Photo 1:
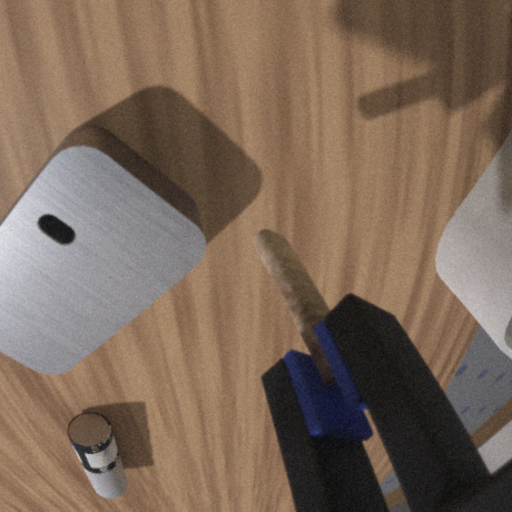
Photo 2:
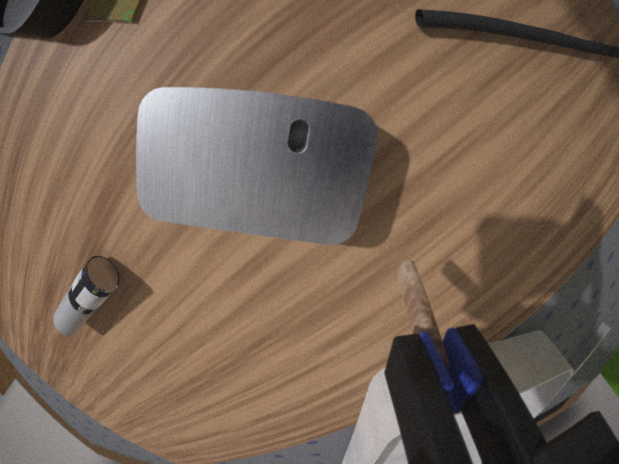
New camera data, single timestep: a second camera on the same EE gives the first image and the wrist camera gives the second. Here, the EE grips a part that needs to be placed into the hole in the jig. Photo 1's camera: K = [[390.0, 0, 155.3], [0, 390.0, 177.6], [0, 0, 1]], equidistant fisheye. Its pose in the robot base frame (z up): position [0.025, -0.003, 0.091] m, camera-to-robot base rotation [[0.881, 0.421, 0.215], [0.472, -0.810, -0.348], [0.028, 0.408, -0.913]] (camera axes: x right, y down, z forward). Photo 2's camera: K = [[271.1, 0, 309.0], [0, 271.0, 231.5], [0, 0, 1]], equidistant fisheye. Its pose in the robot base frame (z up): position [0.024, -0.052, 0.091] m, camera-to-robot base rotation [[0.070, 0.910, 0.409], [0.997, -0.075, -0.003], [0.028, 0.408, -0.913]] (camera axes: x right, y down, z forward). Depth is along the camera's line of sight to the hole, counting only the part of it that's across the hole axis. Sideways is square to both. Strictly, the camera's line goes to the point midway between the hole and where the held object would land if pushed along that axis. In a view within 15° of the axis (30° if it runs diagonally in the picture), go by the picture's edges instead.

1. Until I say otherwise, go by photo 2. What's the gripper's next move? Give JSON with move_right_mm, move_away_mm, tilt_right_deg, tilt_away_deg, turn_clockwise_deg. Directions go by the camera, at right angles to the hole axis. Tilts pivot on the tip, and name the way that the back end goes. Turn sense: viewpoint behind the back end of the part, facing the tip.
{"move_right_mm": -7.0, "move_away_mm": -43.9, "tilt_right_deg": 9, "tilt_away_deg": -8, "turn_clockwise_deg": 10}
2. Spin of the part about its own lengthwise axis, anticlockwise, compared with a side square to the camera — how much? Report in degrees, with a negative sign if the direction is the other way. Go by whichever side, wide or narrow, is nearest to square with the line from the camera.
-26
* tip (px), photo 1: x=270, y=240
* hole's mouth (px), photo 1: x=56, y=230
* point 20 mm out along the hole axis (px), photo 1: x=37, y=285
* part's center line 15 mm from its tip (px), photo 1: x=303, y=299
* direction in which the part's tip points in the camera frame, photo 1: [-0.17, -0.53, 0.83]
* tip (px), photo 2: x=406, y=271
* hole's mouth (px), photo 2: x=298, y=136
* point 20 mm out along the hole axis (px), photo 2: x=296, y=142
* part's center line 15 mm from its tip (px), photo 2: x=420, y=314
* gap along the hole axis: 16 mm
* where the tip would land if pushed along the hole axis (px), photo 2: x=389, y=245
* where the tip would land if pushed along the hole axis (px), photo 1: x=250, y=201
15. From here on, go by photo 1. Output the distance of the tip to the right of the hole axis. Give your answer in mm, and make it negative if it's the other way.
44
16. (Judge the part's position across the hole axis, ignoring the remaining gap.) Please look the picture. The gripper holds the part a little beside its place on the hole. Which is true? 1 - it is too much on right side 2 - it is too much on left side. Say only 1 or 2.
1
